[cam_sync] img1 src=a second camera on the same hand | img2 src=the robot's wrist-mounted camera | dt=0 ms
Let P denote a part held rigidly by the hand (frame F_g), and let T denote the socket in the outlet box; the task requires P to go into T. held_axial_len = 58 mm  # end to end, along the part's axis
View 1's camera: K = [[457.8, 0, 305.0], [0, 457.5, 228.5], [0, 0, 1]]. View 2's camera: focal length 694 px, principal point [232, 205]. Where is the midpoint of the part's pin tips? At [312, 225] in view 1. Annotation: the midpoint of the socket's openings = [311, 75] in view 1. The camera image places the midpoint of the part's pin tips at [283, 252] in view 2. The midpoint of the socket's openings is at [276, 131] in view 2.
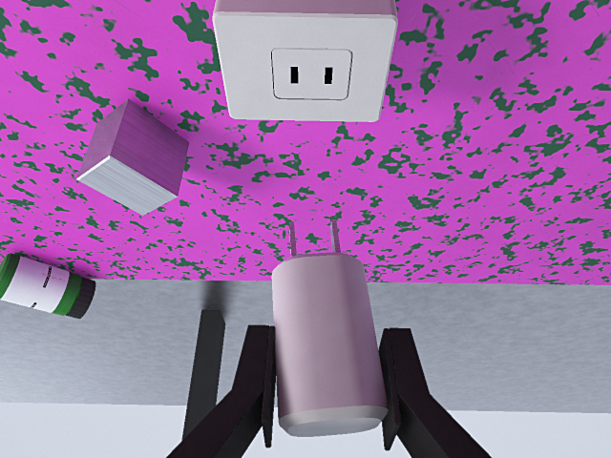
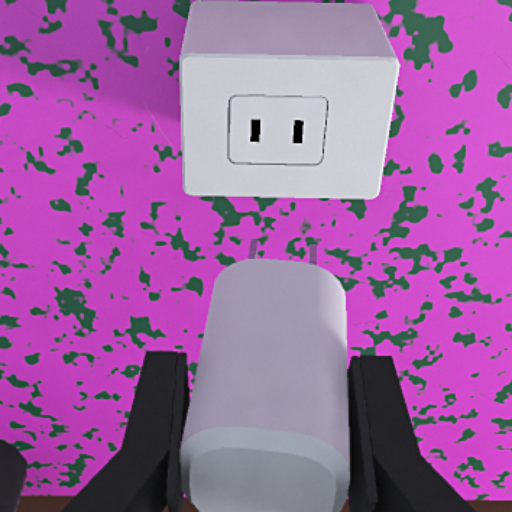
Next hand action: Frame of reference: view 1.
Swing the part's back end 6° left, pivoting on its tip. Shift the part 1.2 mm left and 4.6 mm toward the camera. Then push it straight in.
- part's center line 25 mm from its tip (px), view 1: [320, 301]
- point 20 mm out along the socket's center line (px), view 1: [310, 113]
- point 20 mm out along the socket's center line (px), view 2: [279, 166]
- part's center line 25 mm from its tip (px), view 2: [275, 335]
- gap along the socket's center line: 63.7 mm
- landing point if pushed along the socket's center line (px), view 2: [273, 117]
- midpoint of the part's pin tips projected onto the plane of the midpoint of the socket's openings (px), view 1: [314, 85]
